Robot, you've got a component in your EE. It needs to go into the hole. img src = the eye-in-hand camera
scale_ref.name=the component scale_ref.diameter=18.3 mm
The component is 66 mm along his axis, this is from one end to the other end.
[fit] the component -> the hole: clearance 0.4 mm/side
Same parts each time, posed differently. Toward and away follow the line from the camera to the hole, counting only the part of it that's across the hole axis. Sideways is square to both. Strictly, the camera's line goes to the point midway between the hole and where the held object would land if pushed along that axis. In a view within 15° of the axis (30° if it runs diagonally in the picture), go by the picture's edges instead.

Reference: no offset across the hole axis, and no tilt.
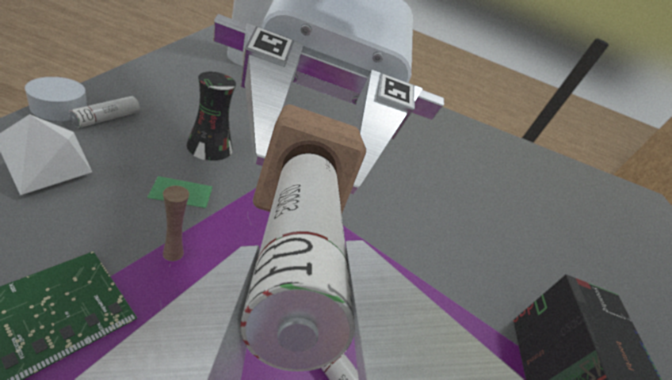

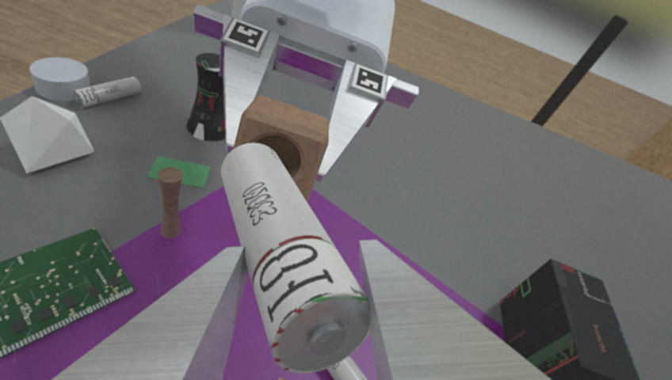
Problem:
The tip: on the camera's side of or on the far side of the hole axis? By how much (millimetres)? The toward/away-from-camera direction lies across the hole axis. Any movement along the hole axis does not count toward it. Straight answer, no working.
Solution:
3.2 mm to the camera's side

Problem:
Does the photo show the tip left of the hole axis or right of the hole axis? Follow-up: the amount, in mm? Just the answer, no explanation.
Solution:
5.8 mm left

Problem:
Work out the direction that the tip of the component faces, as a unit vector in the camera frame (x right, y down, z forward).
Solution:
[-0.38, -0.47, 0.80]

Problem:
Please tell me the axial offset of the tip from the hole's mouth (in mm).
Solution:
20.4

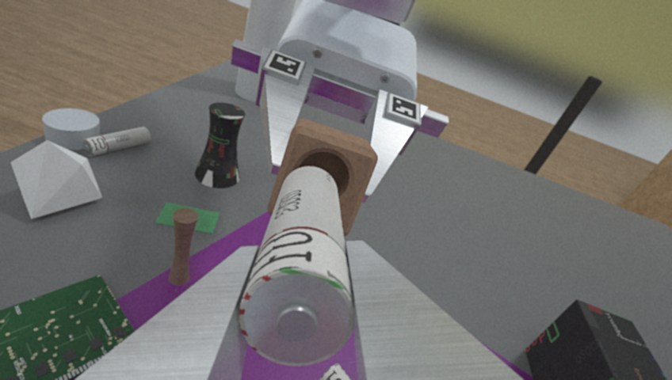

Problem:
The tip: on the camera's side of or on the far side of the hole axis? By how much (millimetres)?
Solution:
1.9 mm to the far side

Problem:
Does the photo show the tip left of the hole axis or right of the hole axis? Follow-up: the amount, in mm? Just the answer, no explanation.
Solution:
4.4 mm left

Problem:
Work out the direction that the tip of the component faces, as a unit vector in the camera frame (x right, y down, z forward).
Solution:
[-0.04, -0.30, 0.95]

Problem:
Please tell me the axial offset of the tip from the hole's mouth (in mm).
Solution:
11.0

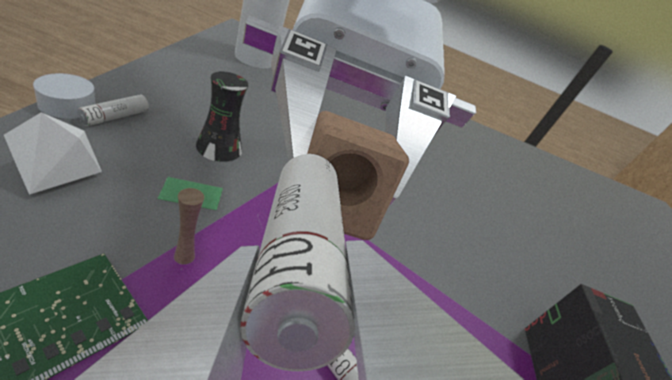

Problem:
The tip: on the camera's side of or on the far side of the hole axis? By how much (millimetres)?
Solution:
2.3 mm to the camera's side

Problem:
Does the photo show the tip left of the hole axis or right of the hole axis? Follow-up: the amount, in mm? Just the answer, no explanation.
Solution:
13.4 mm left

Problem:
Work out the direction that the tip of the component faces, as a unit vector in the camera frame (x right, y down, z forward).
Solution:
[-0.04, -0.39, 0.92]

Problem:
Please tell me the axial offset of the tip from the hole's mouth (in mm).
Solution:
1.7

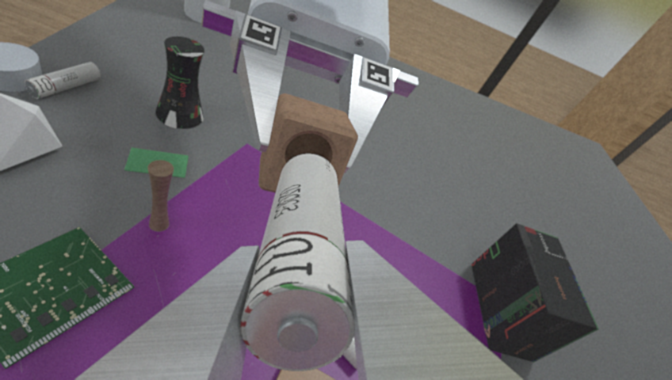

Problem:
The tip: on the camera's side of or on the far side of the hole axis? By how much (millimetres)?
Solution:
4.7 mm to the camera's side

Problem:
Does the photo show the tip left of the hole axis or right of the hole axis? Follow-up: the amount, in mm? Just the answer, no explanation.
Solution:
1.7 mm left

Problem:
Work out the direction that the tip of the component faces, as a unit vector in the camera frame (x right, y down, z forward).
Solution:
[-0.04, -0.39, 0.92]

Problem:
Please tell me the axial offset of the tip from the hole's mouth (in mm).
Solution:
26.3

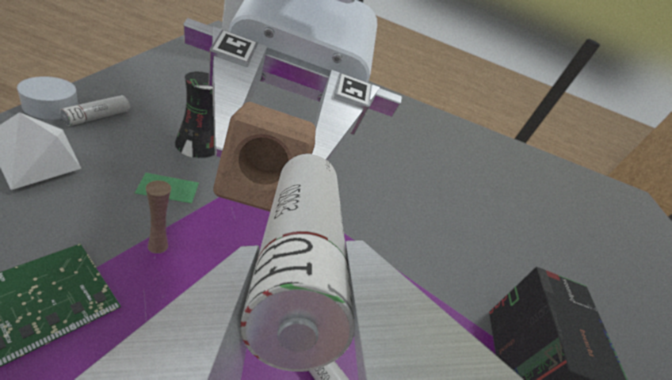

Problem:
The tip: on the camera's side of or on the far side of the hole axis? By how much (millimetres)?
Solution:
6.1 mm to the camera's side

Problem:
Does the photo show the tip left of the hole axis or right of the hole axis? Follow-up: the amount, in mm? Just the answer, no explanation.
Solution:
16.7 mm right

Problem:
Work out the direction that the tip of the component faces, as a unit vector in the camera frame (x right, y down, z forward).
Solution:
[-0.04, -0.39, 0.92]

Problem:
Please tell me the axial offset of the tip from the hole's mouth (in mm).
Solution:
21.3

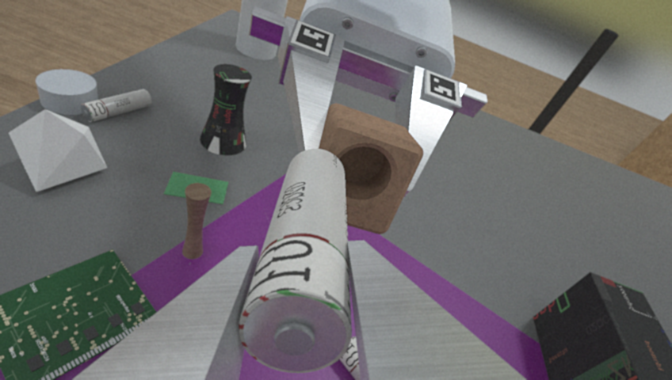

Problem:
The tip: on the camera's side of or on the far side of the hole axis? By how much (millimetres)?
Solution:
2.8 mm to the camera's side

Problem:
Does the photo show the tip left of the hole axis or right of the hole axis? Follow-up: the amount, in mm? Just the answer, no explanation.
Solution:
15.0 mm left

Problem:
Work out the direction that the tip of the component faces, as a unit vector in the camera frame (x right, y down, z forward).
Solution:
[0.00, -0.43, 0.90]

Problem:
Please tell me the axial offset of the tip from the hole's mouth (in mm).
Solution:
0.6

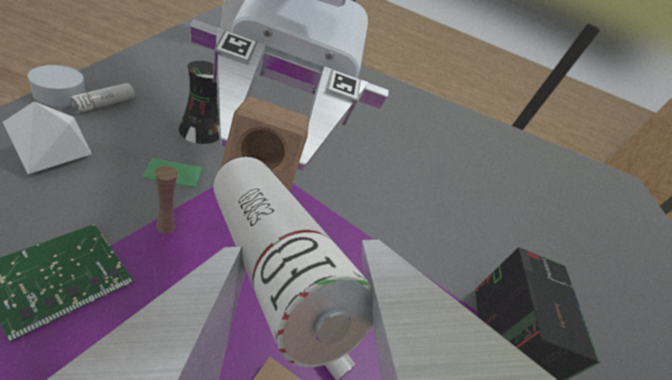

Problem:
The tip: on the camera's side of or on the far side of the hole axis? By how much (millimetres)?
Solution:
5.6 mm to the camera's side

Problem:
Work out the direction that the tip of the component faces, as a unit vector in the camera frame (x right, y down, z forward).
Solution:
[-0.43, -0.36, 0.83]

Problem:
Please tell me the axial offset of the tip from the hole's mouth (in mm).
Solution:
46.0
